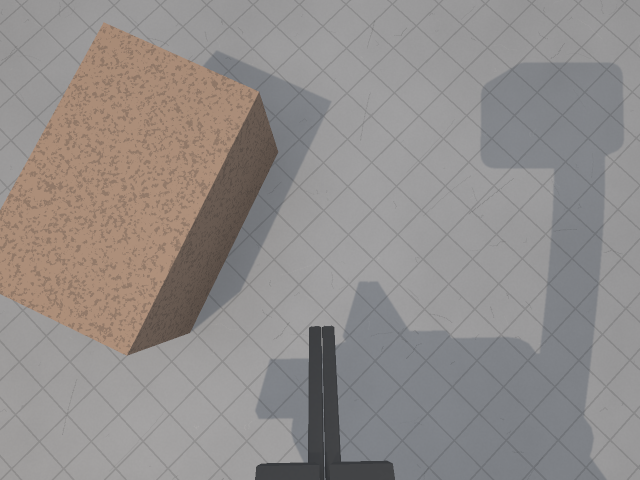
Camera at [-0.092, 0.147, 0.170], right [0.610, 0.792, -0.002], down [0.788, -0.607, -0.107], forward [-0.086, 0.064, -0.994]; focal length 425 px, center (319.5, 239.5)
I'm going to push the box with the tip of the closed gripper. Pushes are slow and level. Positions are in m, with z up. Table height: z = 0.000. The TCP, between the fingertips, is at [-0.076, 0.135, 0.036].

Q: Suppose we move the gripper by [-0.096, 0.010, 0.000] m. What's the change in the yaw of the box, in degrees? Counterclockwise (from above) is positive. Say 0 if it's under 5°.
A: 26
